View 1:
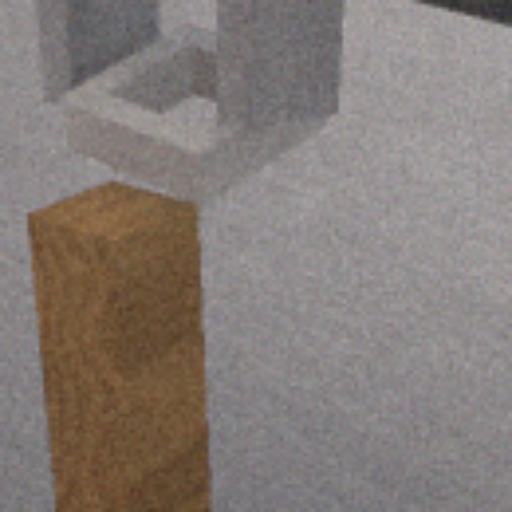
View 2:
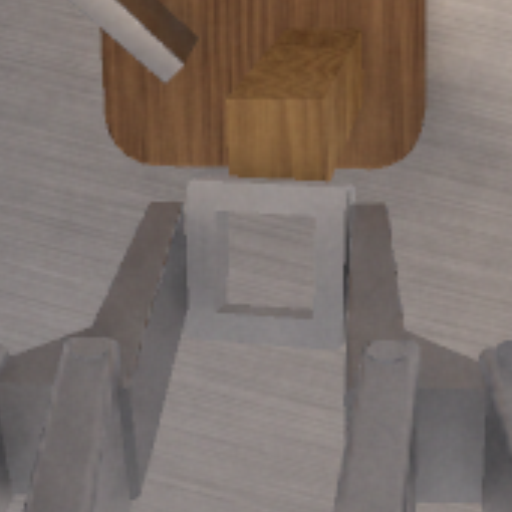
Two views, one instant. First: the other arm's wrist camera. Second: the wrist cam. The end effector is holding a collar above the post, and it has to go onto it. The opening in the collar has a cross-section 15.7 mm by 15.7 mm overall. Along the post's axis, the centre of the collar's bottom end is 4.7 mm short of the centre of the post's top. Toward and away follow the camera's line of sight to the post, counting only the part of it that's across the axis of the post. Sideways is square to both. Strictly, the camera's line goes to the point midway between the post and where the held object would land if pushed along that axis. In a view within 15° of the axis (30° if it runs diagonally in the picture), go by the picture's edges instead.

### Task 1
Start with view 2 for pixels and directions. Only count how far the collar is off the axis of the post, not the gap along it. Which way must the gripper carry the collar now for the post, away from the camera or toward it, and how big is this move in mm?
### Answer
Toward the camera, 14.4 mm.
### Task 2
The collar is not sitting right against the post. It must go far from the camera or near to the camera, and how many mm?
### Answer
Near to the camera, by 14.4 mm.
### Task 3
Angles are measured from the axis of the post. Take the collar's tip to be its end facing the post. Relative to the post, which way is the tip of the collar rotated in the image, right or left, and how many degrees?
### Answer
Right, 10 degrees
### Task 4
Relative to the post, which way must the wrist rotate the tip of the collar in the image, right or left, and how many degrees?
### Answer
Left, 10 degrees
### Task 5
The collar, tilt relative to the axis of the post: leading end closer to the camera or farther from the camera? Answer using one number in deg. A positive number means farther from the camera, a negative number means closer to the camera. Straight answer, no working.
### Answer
6
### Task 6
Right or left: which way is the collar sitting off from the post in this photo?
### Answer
right
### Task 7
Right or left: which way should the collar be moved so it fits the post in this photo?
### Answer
left
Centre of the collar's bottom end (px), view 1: (198, 136)
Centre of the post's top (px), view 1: (112, 209)
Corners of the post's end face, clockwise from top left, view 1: (26, 214), (112, 180), (198, 204), (112, 240)
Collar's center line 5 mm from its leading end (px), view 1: (194, 101)
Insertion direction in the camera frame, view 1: [0.05, 0.87, 0.49]
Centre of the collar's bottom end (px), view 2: (276, 257)
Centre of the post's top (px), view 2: (275, 146)
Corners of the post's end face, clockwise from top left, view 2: (226, 99), (323, 99), (324, 194), (229, 192)
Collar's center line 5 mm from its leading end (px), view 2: (268, 262)
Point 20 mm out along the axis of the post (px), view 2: (253, 183)
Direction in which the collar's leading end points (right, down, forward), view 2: [0.19, -0.07, 0.98]
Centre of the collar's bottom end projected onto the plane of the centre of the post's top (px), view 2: (281, 247)
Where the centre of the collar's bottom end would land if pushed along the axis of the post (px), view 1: (199, 171)
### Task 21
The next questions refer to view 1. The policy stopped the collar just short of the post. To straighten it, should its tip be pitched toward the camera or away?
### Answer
Its tip should be pitched toward the camera.
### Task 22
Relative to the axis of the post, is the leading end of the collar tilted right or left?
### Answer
Right
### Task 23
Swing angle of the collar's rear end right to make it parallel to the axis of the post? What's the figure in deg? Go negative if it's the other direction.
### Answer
3
